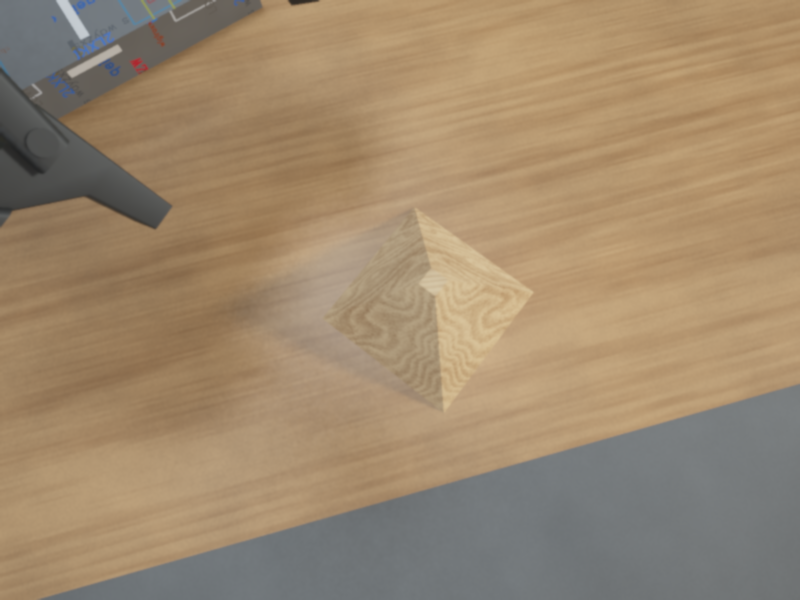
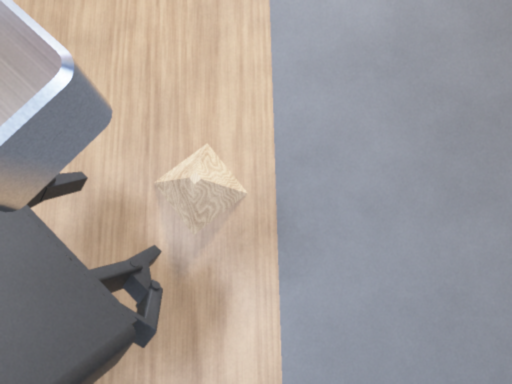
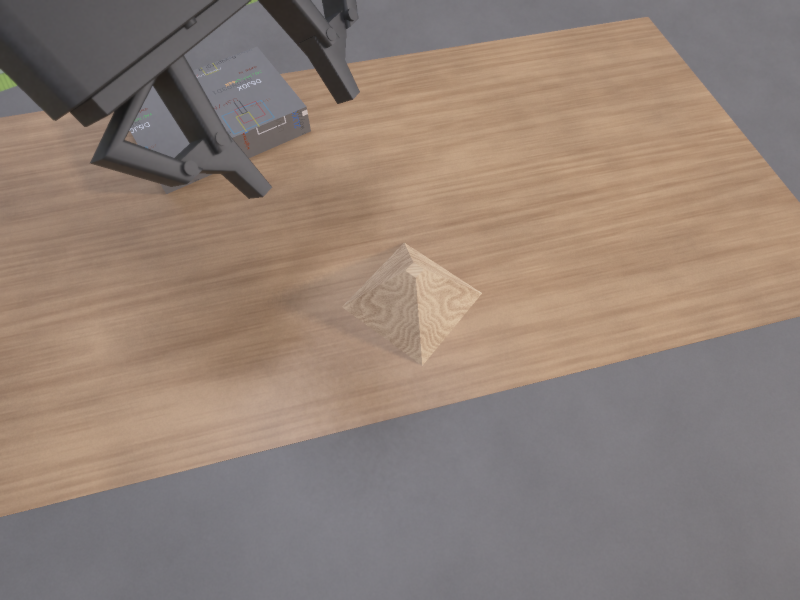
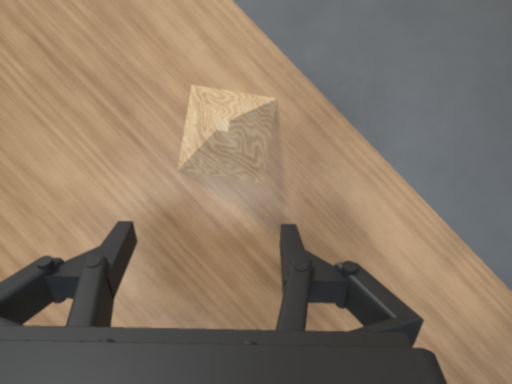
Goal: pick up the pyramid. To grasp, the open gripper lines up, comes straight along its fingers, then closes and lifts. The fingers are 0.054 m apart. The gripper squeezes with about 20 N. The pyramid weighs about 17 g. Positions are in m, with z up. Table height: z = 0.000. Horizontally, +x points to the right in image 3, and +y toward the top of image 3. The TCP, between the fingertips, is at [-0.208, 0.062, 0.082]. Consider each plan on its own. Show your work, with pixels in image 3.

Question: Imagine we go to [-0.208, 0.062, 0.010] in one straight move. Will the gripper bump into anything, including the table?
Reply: Path of the gripper's tip: [307, 142] to [327, 247]
Height above the table: 0.082 m to 0.010 m
Nothing is in the way.
Answer: No

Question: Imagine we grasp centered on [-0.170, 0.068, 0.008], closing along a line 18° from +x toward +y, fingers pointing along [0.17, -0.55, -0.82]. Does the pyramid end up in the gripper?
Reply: Open fingertips: [351, 252] and [449, 228]
Their height above the table: 0.008 m
Way in: clear.
Between the pads: nothing. They close 0.003 m short of it.
Answer: No.

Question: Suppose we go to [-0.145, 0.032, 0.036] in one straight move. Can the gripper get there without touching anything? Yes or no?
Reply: Path of the gripper's tip: [307, 142] to [458, 269]
Height above the table: 0.082 m to 0.036 m
Nothing is in the way.
Answer: Yes
